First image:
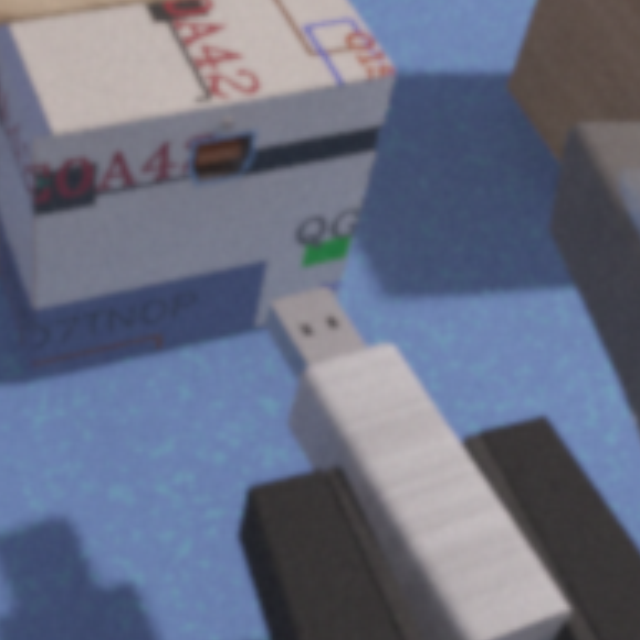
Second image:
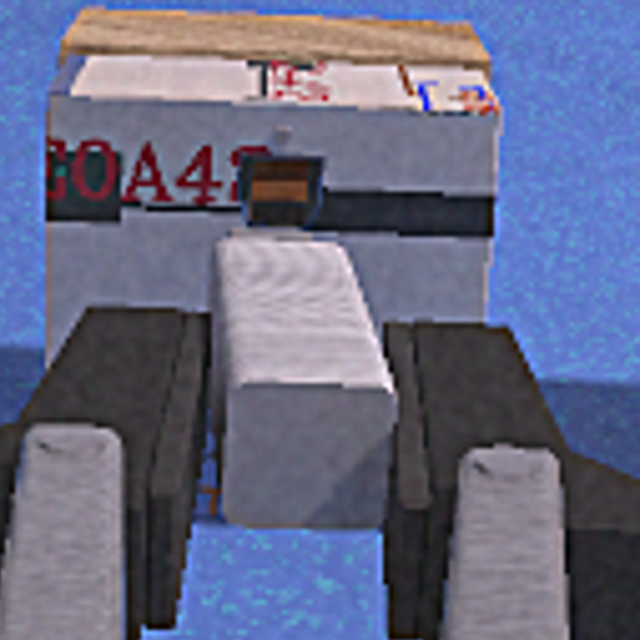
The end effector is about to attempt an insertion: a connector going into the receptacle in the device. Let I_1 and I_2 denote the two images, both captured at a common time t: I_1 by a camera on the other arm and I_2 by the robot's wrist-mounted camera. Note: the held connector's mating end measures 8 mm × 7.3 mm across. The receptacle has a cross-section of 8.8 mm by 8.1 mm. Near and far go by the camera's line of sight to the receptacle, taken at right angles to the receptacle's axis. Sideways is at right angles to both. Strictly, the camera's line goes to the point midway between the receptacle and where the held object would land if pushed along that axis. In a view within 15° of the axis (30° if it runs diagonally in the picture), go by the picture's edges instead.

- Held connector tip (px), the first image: [293, 311]
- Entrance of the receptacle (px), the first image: [221, 158]
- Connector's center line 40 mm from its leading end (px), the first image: [462, 582]
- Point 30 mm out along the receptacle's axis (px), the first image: [304, 318]
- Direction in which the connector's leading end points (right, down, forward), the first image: [-0.39, -0.67, 0.64]
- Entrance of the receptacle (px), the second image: [279, 192]
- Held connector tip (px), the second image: [267, 263]
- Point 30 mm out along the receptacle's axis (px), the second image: [279, 271]
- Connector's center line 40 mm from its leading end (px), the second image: [299, 414]
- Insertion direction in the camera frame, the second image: [0.08, -0.31, 0.95]
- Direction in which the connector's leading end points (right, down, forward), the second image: [0.01, -0.31, 0.95]
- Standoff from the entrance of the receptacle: 28.9 mm
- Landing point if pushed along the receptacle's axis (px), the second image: [269, 188]
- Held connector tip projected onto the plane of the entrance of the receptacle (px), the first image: [213, 158]
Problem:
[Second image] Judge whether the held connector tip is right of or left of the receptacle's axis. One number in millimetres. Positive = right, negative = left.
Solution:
-1.2
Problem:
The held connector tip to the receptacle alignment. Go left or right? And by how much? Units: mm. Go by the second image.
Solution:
Right, 1.2 mm
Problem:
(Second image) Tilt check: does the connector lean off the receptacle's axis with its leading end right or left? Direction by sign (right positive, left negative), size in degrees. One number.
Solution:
-4.3
